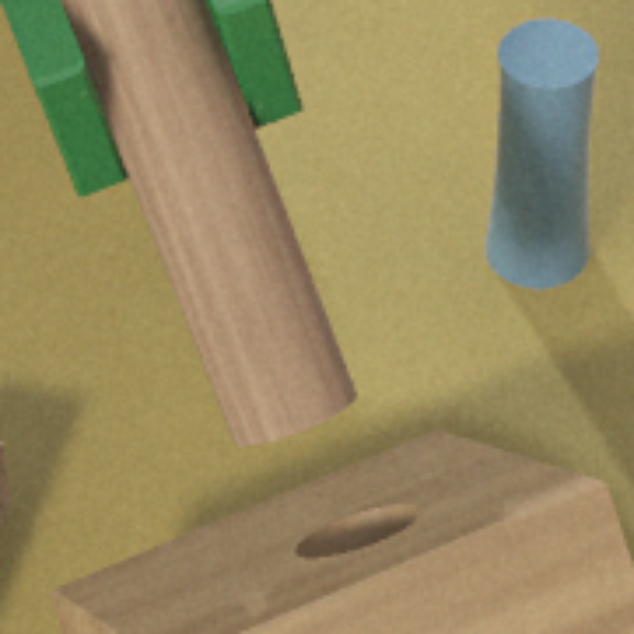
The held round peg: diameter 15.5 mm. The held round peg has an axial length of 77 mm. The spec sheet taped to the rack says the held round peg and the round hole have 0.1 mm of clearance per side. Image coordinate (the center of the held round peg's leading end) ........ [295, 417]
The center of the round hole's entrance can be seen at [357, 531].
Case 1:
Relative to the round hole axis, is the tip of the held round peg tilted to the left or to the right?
right

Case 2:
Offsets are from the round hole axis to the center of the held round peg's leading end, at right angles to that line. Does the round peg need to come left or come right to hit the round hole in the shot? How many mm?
Right, 2.8 mm

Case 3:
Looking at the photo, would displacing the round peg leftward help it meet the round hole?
No

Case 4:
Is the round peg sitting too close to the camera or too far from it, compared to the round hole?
Too close

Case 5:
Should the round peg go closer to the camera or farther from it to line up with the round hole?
Farther

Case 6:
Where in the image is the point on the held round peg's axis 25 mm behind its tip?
[217, 219]

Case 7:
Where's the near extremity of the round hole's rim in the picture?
[363, 547]

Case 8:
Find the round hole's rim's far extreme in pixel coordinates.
[352, 515]

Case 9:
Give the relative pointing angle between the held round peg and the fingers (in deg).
48.8

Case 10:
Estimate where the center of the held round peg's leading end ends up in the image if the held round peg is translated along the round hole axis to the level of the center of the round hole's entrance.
[337, 544]
